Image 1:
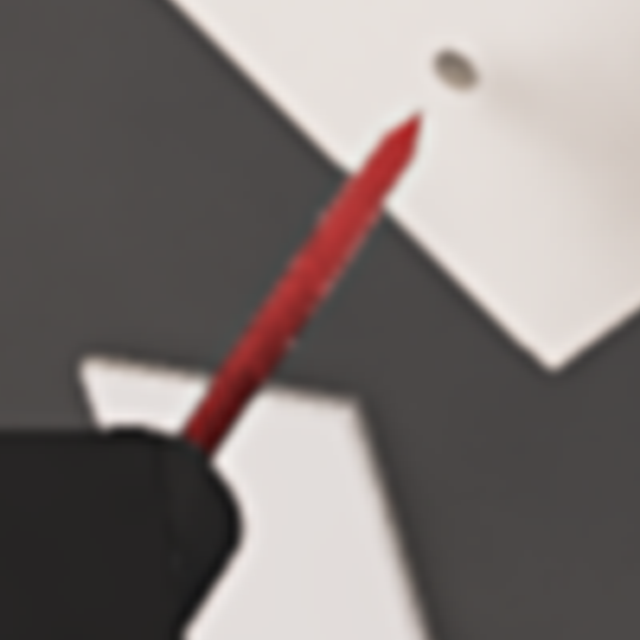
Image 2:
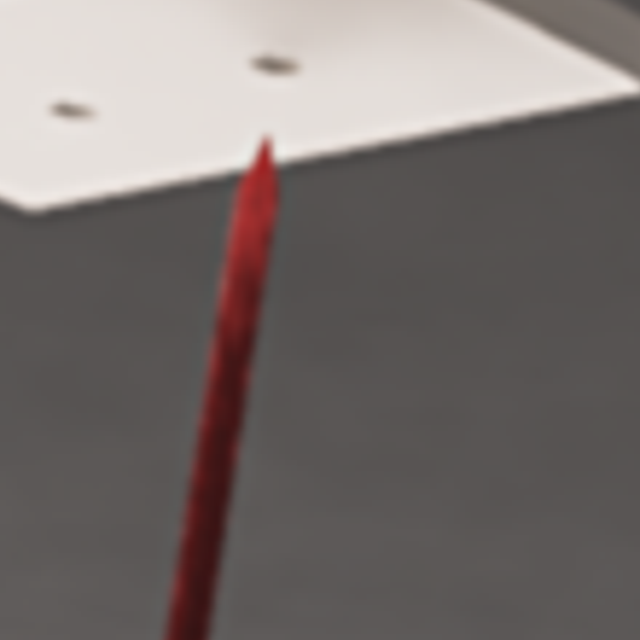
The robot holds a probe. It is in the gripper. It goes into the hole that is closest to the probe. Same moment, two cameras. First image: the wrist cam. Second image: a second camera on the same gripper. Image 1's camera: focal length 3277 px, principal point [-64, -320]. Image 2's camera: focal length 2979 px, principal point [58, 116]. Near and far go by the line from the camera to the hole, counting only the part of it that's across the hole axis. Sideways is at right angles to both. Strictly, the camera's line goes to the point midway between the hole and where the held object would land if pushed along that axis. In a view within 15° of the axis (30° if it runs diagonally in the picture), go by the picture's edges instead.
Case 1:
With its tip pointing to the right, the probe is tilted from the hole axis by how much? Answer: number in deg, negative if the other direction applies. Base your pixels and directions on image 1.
-4
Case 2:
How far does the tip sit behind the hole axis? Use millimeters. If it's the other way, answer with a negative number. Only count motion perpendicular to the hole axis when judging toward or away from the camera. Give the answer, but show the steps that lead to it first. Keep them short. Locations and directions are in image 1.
Image 1: tip at [421, 112], hole at [455, 71]
Image 2: tip at [267, 135], hole at [275, 66]
Let g be the gap along the axis, d the offset away from image 1's camera, and s the offset to the right in image 1
s ≈ 0.0 mm
In image 1 it looks 2.8 mm out along the axis: 0.71 g + 0.7 d = 2.8
In image 2 it looks 0.1 mm across the axis (right is positive): 0.79 d + 0.61 s = 0.1
Solving: g = 3.8 mm, d = 0.1 mm
So: 0.1
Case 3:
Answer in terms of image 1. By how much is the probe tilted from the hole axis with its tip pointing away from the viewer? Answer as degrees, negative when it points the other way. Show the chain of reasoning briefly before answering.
If it were straight, the probe would be seen about 46° from end-on
It's seen about 41° from end-on
Its rear end leans 46 - 41 = 5° toward the viewer, so its tip points away from the viewer
So: 5
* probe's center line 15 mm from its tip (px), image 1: [311, 275]
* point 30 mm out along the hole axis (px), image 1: [169, 411]
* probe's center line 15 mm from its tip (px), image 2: [225, 398]
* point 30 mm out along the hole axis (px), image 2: [205, 621]
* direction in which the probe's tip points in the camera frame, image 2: [0.17, -0.89, 0.41]
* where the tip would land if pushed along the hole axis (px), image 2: [276, 66]
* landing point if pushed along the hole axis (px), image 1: [455, 72]
